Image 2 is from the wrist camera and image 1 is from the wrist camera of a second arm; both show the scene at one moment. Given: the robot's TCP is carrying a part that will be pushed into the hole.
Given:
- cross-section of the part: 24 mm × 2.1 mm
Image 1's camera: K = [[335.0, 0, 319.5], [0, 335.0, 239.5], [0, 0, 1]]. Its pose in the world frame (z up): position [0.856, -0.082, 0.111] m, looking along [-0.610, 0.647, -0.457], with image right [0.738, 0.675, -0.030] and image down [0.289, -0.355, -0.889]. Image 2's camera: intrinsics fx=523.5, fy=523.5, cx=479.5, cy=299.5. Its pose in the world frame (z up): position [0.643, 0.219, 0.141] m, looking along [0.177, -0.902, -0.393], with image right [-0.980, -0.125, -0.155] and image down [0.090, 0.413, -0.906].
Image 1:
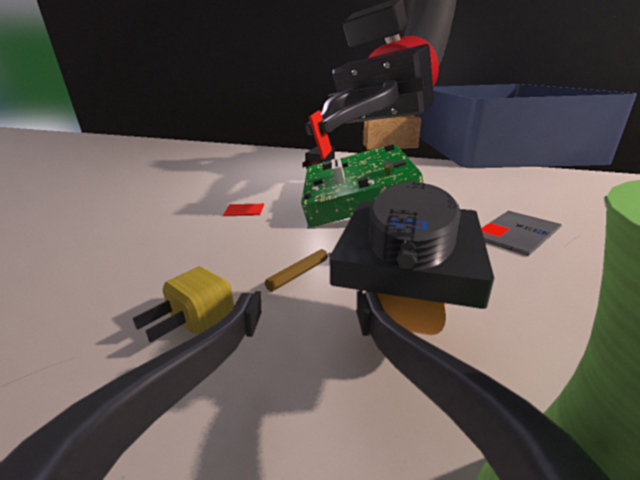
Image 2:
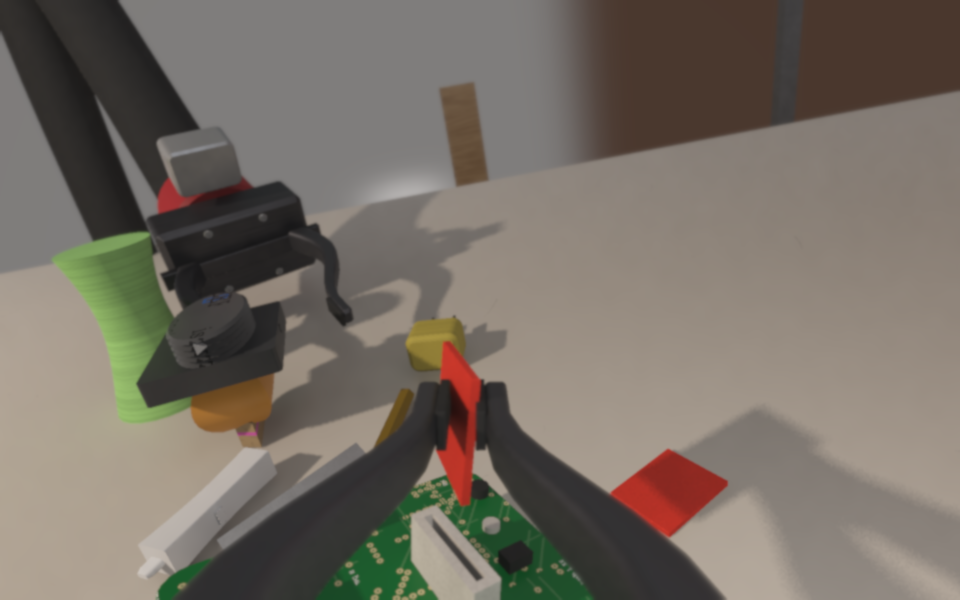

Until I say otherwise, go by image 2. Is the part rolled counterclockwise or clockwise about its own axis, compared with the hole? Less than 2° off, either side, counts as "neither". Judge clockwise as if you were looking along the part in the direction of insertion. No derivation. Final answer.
clockwise

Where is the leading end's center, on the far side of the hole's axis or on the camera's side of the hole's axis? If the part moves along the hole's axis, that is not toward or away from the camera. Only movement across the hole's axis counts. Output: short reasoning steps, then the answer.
Image 2: leading end at (451, 476), hole at (452, 544)
Image 1: leading end at (326, 154), hole at (336, 163)
Let g be the gap along the axis, d the offset away from image 2's camera, and s the offset to the right in image 2
s ≈ -0.8 mm
In image 2 it looks 15.8 mm out along the axis: 0.75 g + 0.66 d = 15.8
In image 1 it looks 8.4 mm out along the axis: 0.97 g - 0.21 d + 0.14 s = 8.4
Solving: g = 11.2 mm, d = 11.2 mm
So: far side

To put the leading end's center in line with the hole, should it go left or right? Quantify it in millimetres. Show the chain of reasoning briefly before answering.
Leading end at (451, 476), hole at (452, 544)
Gap along the axis ≈ 11.1 mm
Pushed straight in, it lands at (450, 513)
Its miss has a component of 3.4 px left
Scale that way ≈ 4.02 px/mm
Offset = 3.4 / 4.02 = 0.8 mm
So: right, 0.8 mm

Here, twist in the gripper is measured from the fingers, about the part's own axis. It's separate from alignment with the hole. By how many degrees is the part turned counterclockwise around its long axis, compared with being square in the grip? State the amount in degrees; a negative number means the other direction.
18
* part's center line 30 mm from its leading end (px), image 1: (315, 116)
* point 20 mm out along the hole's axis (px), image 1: (330, 139)
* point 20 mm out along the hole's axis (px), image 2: (454, 471)
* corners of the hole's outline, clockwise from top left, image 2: (423, 517), (432, 513), (486, 576), (476, 581)
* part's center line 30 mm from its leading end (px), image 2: (459, 366)
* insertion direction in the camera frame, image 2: [-0.04, 0.96, 0.27]
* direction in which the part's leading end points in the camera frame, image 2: [-0.08, 0.96, 0.26]
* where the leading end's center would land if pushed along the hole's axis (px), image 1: (330, 167)
